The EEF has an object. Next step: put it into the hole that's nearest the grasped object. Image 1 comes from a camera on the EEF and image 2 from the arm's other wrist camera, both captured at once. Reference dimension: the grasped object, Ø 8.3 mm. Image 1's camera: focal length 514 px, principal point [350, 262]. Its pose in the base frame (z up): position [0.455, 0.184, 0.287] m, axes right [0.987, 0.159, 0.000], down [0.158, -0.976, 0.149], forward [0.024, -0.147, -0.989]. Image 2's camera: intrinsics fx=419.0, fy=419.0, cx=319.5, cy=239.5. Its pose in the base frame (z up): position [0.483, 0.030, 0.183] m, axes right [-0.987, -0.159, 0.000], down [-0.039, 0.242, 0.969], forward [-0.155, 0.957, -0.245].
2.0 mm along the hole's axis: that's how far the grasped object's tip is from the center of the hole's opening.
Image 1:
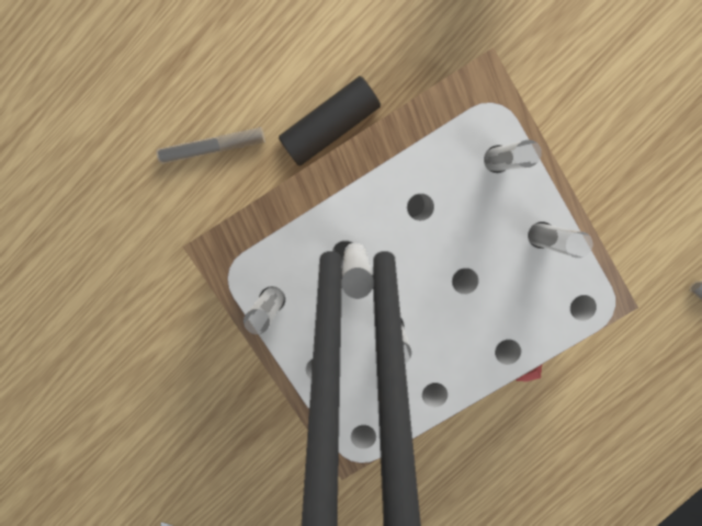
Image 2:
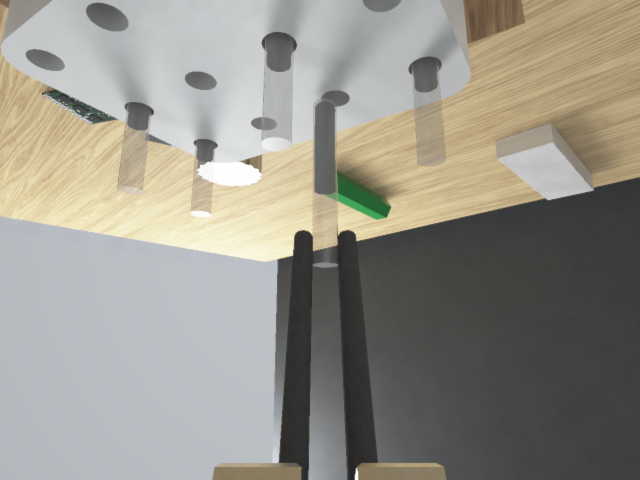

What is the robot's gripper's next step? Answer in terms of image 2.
Shift the object 3.8 mm to the right. Then guide it straight in.
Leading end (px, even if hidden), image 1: [355, 253]
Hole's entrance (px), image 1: [345, 253]
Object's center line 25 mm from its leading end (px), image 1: [356, 264]
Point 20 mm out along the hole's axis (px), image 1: [344, 261]
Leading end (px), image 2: [324, 104]
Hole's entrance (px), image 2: [335, 98]
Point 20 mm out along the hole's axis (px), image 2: [335, 150]
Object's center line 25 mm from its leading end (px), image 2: [324, 170]
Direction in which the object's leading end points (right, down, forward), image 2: [0.00, -0.97, 0.25]
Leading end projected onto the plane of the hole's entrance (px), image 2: [324, 99]
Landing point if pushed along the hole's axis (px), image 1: [355, 252]
